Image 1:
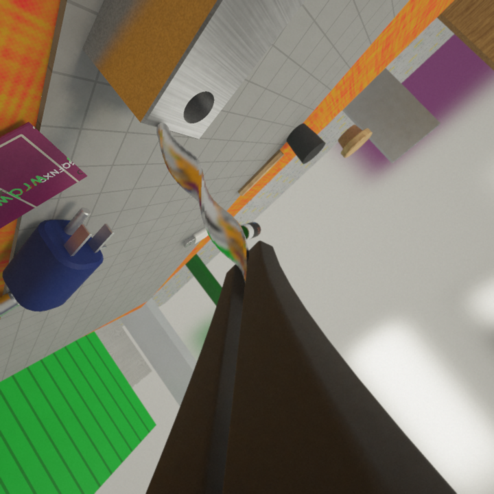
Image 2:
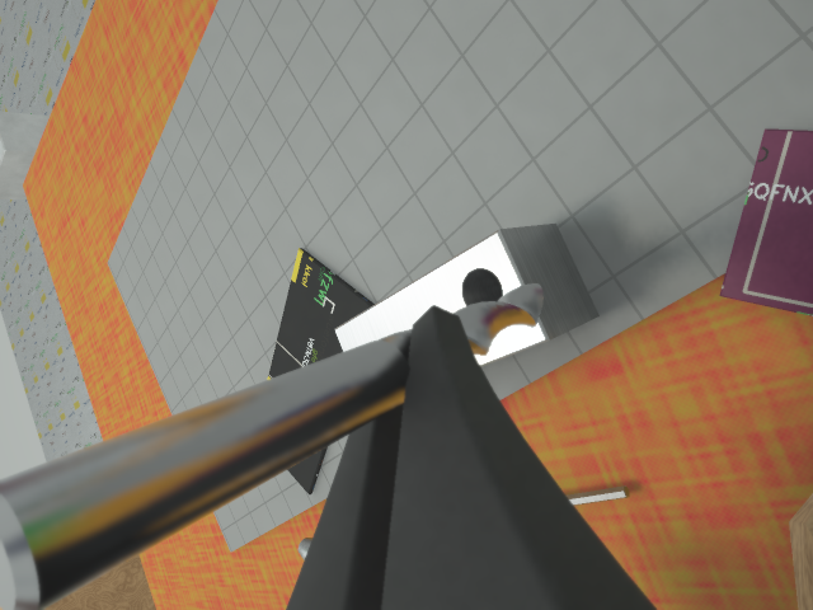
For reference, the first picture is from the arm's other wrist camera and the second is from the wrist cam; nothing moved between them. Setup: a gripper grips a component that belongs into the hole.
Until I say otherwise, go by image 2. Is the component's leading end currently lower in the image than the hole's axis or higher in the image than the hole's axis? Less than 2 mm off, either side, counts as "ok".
lower

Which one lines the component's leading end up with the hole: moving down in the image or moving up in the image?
up

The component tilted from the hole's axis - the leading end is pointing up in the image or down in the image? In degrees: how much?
2 degrees up

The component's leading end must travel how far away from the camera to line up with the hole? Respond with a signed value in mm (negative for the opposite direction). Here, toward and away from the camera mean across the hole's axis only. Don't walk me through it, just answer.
+12.6

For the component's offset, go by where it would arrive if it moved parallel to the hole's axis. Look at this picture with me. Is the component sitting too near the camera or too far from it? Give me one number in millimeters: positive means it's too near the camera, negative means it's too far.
+12.6 mm

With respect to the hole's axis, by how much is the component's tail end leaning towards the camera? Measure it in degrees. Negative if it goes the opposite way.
+6

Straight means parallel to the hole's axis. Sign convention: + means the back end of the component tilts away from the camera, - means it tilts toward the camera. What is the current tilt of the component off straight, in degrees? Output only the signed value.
-6
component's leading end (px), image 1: [163, 133]
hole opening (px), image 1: [199, 108]
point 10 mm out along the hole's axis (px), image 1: [218, 130]
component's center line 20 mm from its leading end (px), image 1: [196, 185]
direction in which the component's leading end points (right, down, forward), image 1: [-0.53, -0.84, 0.14]
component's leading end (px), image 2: [533, 303]
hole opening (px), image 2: [481, 292]
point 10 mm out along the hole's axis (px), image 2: [458, 298]
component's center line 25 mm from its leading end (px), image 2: [484, 326]
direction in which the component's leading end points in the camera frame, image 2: [0.55, -0.18, 0.81]
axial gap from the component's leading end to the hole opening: 0.4 mm
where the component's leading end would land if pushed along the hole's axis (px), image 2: [534, 303]
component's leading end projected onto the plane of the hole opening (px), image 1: [162, 132]
